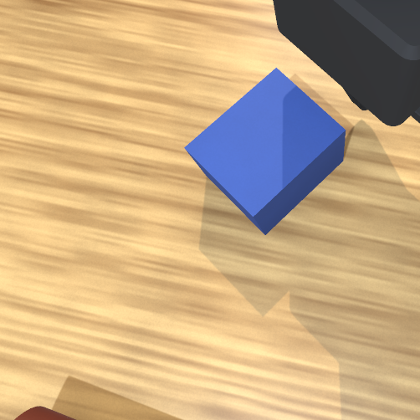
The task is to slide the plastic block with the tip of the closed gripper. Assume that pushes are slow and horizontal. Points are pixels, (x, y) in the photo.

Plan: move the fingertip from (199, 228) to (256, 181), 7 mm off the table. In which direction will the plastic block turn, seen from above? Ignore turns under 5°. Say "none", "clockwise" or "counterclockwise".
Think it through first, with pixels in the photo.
In the photo, it goes mostly right.
The center of mass is at (270, 154). Projected to the push's height, it's at (273, 163).
The push's line passes through the center of mass.
Pushing right, through the center of mass, slides it with almost no turn.
Answer: none
